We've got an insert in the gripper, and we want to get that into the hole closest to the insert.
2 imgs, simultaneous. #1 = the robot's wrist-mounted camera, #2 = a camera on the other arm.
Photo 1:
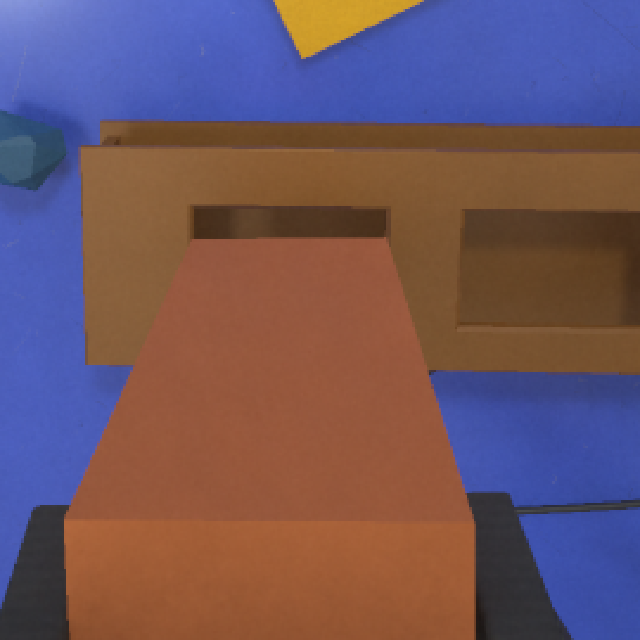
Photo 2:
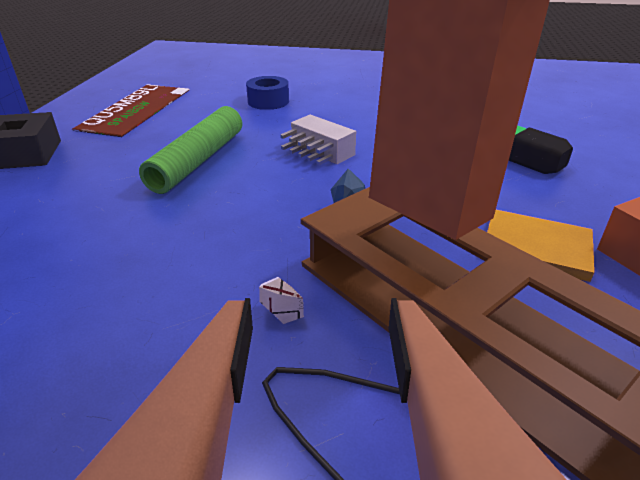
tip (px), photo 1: (289, 296)
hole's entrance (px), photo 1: (288, 268)
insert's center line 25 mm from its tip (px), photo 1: (287, 341)
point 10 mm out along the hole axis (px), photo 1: (289, 286)
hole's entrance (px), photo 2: (422, 245)
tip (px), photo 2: (429, 207)
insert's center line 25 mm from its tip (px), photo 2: (440, 146)
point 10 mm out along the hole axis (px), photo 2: (425, 225)
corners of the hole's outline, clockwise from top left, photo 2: (359, 234), (404, 210), (488, 256), (444, 287)
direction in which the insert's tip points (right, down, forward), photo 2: [-0.04, 0.85, 0.52]
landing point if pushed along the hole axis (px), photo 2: (423, 244)
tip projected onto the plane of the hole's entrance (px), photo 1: (288, 264)

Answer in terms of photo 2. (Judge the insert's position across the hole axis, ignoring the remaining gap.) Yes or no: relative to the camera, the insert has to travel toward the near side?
Yes

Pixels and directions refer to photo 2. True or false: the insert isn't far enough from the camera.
False

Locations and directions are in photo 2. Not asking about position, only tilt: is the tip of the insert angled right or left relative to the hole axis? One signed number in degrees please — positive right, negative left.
-1

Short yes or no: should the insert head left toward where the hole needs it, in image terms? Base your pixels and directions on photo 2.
Yes

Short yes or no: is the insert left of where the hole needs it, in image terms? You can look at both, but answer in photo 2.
No

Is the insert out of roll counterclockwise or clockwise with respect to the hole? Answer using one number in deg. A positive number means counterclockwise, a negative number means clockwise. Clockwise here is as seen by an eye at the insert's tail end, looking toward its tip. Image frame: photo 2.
2

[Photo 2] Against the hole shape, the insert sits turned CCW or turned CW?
CCW

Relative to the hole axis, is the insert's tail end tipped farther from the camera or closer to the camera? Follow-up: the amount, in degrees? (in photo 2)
5° farther

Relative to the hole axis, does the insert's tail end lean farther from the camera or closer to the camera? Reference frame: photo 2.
farther

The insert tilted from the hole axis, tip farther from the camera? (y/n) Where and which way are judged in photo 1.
yes

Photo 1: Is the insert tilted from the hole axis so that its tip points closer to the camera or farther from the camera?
farther
